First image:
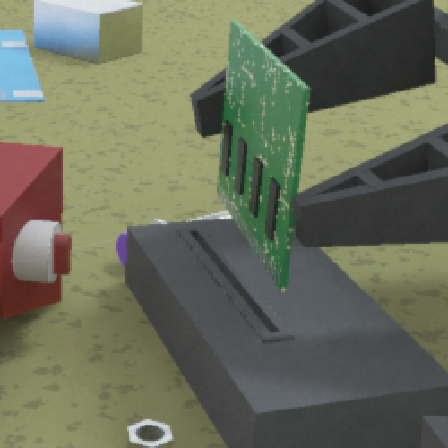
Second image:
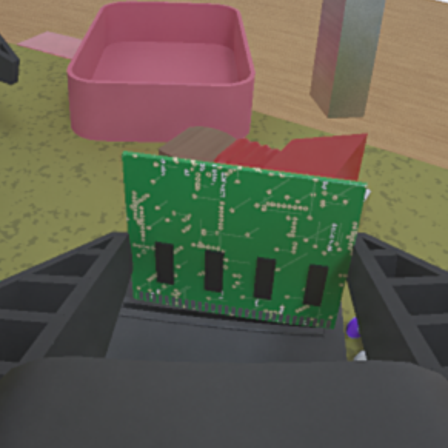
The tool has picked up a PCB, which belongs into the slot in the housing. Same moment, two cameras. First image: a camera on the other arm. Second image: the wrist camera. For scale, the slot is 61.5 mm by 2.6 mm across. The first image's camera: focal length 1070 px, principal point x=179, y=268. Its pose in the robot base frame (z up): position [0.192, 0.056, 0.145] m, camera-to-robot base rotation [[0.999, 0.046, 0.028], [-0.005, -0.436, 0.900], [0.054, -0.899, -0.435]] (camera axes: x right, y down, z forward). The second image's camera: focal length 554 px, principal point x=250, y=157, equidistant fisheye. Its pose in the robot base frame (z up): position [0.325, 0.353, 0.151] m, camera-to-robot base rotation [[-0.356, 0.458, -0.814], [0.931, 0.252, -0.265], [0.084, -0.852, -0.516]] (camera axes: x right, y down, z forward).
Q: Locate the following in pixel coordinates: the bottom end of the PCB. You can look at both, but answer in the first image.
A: x=248, y=238

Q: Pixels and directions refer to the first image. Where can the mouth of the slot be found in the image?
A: x=230, y=276

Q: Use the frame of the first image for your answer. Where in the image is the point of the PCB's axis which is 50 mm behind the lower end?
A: x=266, y=55

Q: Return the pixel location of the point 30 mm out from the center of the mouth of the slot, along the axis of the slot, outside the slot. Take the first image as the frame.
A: x=239, y=170

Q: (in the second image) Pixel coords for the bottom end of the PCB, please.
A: x=232, y=313

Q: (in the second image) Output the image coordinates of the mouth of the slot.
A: x=218, y=316

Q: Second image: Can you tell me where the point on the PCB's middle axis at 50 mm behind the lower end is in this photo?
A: x=241, y=172

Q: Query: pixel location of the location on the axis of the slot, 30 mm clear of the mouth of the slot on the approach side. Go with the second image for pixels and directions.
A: x=223, y=244

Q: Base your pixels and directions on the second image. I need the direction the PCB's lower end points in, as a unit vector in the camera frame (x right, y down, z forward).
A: [-0.07, 0.85, 0.52]

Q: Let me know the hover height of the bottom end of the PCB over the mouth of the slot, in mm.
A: 8.6 mm

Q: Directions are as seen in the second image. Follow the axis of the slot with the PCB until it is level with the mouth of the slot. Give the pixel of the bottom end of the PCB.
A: x=230, y=332

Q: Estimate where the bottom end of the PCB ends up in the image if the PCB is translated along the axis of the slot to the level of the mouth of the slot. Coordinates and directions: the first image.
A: x=245, y=267

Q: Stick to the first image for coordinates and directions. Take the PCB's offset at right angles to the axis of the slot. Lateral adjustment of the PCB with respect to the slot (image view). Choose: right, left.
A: Left

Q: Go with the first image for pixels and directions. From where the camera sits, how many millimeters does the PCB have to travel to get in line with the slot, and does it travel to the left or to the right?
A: 4.0 mm, to the left

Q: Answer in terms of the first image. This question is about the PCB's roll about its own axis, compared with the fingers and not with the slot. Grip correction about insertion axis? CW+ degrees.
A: -8°

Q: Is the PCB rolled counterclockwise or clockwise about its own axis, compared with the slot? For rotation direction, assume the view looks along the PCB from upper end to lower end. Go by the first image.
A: Clockwise

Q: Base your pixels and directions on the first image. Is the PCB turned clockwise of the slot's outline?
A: Yes.

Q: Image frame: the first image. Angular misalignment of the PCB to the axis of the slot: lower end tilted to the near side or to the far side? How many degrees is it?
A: Far side, 1°

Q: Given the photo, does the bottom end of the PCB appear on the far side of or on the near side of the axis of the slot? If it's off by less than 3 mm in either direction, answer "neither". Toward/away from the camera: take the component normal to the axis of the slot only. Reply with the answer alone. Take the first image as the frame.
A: Far side

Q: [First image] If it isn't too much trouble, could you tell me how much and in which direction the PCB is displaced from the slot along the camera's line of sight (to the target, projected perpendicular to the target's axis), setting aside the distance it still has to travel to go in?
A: 6.4 mm away from the camera

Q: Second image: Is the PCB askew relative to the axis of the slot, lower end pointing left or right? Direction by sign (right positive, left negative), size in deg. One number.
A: 1
